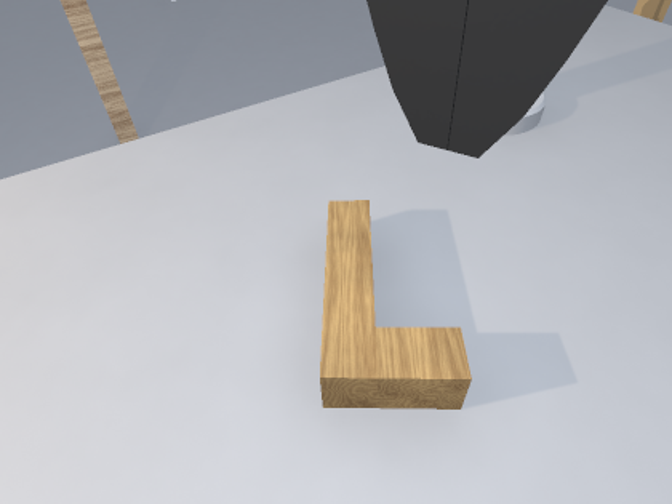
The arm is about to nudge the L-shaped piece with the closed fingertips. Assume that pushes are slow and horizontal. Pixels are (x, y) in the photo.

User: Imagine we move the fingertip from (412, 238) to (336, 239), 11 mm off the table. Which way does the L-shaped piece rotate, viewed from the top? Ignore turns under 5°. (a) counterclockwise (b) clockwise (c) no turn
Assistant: a
